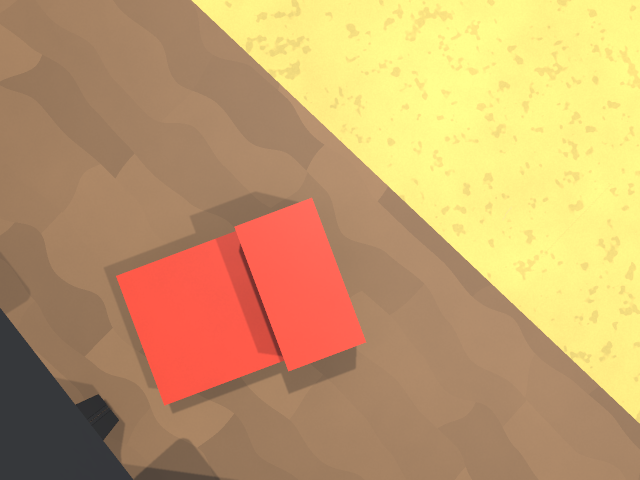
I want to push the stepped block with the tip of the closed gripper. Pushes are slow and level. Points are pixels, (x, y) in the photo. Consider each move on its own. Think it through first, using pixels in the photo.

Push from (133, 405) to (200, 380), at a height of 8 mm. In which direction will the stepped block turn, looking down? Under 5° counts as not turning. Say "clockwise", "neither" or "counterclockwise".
Center of mass: (257, 296)
Looking along the push, its line passes 25 mm right of the center of mass.
Pushing on the right turns it counterclockwise.
Answer: counterclockwise

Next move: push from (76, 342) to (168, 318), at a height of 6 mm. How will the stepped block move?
Center of mass: (257, 296)
The line of the push goes through the center of mass.
That leaves almost no lever to turn it.
Answer: It slides along with almost no turn.
